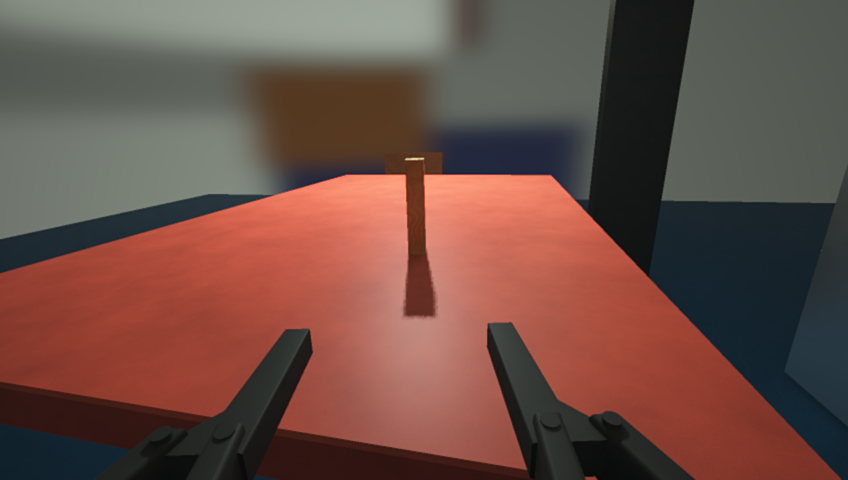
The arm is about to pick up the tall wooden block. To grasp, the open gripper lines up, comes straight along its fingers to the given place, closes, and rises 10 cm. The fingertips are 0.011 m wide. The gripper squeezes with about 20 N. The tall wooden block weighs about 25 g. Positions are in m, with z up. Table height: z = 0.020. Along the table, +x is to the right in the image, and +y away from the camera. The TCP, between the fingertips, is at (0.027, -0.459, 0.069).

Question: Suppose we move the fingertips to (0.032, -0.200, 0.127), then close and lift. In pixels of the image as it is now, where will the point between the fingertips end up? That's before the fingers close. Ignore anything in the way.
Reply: (418, 149)

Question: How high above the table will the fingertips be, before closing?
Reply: 0.107 m

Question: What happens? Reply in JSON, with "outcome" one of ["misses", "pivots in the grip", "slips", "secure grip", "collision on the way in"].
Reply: {"outcome": "misses"}

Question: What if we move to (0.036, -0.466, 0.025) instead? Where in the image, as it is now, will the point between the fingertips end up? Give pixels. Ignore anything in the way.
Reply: (426, 445)

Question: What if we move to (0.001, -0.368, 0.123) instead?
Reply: (361, 172)

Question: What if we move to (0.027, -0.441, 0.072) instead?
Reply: (402, 309)
